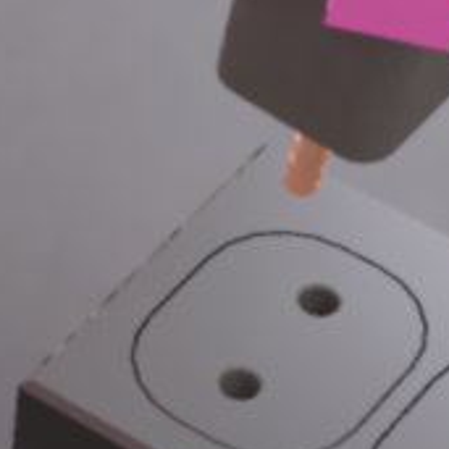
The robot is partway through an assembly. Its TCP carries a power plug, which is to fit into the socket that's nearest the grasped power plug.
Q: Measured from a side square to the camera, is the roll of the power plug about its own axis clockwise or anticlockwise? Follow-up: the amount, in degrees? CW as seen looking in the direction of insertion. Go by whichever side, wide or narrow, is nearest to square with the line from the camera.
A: Clockwise, 21°
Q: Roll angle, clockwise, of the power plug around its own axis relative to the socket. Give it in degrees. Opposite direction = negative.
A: 1
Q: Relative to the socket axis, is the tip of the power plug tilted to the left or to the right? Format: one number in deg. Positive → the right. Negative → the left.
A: -4
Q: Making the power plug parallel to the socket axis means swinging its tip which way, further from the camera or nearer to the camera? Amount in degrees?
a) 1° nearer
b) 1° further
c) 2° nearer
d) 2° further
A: c
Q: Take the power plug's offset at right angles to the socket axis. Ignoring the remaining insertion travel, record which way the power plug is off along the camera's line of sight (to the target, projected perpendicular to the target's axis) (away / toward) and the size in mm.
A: Away, 8 mm
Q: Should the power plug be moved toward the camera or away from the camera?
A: toward the camera
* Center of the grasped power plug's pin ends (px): [342, 145]
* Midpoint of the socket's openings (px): [280, 341]
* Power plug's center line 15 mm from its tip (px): [369, 56]
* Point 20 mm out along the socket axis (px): [301, 231]
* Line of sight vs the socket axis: 44°
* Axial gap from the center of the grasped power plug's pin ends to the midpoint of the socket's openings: 28 mm
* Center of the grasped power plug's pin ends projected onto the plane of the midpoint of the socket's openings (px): [310, 302]
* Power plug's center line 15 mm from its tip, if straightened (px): [361, 51]
